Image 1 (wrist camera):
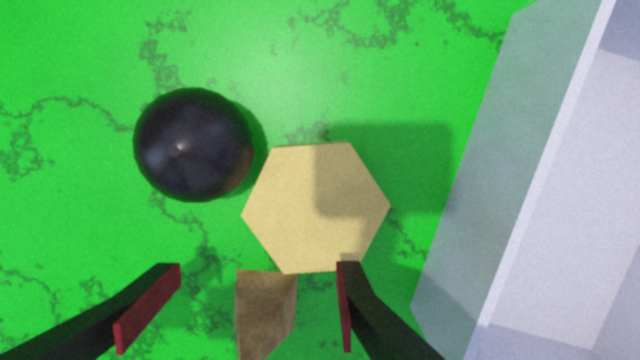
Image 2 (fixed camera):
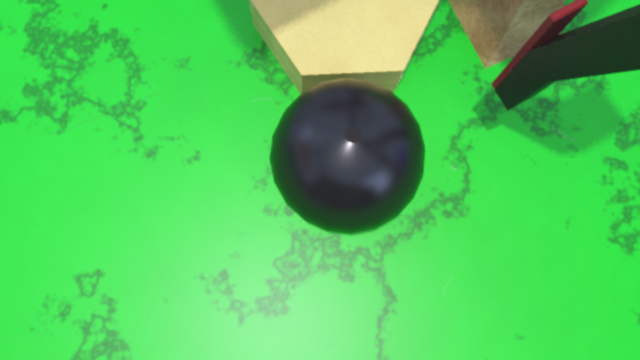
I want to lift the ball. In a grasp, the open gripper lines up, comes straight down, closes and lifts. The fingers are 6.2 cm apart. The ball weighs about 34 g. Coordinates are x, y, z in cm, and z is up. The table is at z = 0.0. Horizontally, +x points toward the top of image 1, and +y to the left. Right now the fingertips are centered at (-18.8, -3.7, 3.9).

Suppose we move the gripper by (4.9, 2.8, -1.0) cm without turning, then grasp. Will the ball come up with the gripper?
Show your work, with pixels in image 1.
Open fingertips: (114, 149) and (267, 148)
Their height above the table: 2.9 cm
Way in: clear.
The fingers overlap it by 1.9 cm from their tips.
Width at the pads: 4.5 cm
Once gripped, the pads press on it about 10° from head-on.
Weight: about 34 g
Center of mass: (196, 146), 0.1 cm horizontally from the middle of where it's gripped
The pads can hold that.
Answer: Yes

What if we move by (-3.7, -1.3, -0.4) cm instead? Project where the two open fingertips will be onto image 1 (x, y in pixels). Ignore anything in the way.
(221, 351) and (366, 349)

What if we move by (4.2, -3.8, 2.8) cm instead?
(261, 182) and (465, 180)

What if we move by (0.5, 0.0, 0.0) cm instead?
(180, 261) and (335, 260)
